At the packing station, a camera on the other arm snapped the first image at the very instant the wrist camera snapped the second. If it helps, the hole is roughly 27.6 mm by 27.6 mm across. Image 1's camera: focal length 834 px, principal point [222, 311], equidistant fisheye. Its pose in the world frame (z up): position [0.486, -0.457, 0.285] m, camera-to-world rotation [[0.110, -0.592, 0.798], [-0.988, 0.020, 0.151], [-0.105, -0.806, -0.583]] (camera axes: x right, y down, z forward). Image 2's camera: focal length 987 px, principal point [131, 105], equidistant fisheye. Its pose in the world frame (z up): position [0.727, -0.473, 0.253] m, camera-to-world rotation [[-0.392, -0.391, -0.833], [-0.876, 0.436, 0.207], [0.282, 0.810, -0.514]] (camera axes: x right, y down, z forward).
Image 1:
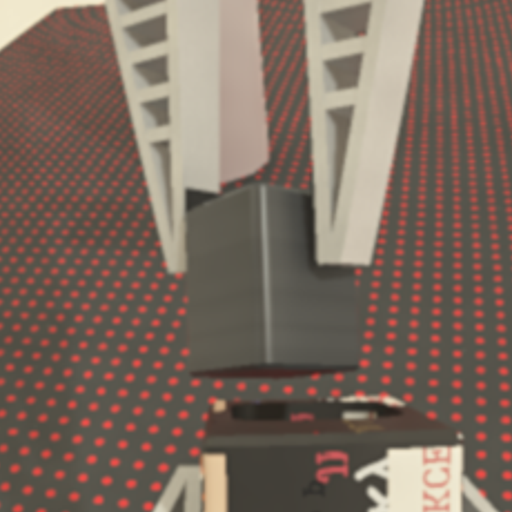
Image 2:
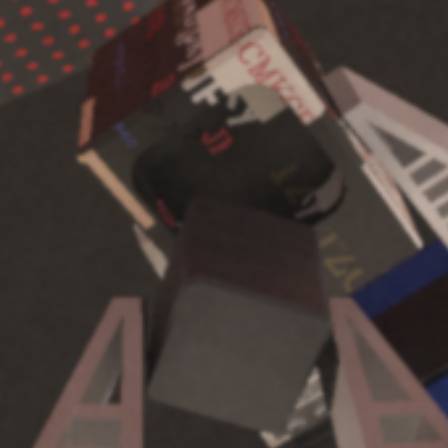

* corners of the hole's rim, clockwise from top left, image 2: [115, 168], [263, 69], [359, 197], [218, 285]
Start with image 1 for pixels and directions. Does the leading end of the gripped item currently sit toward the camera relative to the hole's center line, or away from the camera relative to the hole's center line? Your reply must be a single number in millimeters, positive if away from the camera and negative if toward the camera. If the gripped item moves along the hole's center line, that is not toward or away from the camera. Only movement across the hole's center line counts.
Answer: -8.7
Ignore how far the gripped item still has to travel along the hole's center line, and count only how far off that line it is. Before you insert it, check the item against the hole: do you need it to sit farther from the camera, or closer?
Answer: Farther
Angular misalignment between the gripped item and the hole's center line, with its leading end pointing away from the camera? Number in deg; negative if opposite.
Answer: -8
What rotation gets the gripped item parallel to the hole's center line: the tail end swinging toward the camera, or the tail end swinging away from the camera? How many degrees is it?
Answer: 8° toward
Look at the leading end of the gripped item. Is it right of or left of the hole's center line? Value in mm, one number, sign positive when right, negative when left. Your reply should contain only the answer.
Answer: -6.3
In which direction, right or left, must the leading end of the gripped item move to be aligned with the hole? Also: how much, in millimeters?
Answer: 6.3 mm right
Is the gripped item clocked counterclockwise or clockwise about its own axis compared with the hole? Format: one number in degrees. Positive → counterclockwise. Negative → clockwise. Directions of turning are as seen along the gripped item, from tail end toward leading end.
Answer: +36
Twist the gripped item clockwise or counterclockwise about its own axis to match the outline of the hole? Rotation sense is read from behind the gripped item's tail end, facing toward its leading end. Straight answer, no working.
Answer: clockwise
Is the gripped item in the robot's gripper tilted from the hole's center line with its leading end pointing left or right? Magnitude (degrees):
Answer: 1° right
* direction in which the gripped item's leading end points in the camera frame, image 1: [0.03, 0.99, -0.14]
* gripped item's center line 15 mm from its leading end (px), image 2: [236, 314]
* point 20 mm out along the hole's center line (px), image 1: [311, 290]
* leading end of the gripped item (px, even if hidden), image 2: [236, 264]
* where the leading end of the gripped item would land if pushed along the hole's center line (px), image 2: [232, 242]
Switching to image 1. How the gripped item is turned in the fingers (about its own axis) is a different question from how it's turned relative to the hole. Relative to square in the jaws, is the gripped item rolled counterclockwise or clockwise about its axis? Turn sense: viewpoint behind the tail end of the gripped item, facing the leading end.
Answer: clockwise
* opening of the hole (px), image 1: [313, 409]
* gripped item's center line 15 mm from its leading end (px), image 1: [270, 280]
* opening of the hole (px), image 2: [240, 183]
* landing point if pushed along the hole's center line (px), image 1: [274, 416]
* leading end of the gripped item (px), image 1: [273, 374]
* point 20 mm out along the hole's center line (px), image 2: [252, 254]
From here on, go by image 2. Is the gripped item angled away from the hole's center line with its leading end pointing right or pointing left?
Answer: right
